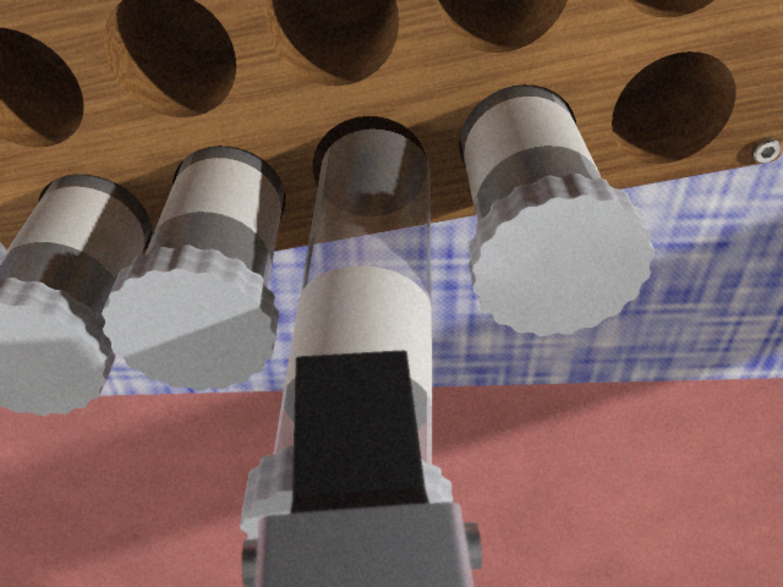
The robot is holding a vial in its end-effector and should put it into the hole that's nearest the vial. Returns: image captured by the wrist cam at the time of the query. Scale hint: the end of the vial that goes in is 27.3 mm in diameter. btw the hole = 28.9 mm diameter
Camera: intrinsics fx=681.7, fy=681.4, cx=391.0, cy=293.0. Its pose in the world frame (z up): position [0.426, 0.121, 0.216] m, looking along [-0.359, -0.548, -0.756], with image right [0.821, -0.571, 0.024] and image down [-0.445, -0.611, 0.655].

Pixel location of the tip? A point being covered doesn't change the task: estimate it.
(375,172)
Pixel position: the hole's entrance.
(370,169)
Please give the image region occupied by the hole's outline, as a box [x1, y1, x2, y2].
[313, 116, 427, 216]
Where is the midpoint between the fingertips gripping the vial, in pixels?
(356,448)
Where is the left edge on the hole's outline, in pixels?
(312,169)
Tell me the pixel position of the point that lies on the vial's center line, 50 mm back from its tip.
(363,329)
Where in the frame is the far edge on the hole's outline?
(370,216)
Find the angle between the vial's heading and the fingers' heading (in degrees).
7°
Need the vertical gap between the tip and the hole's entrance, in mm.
1.9 mm
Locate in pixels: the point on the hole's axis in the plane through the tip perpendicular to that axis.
(370,172)
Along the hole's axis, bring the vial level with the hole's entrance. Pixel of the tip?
(375,169)
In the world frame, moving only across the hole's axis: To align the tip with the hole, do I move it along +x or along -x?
-x
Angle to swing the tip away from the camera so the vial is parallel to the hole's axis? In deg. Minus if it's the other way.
7
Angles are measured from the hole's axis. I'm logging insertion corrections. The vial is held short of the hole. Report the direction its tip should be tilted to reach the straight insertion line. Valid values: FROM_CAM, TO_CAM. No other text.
FROM_CAM
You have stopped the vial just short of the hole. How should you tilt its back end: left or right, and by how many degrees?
Right, 3°
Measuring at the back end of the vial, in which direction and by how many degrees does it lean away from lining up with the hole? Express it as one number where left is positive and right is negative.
+3°
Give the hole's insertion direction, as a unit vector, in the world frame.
[0.00, 0.00, -1.00]
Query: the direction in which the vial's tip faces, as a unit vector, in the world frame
[0.12, 0.07, -0.99]
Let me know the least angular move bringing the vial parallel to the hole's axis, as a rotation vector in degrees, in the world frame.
[-4, 7, 0]
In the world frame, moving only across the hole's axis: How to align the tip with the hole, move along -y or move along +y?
+y
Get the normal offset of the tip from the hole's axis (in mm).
1.4 mm
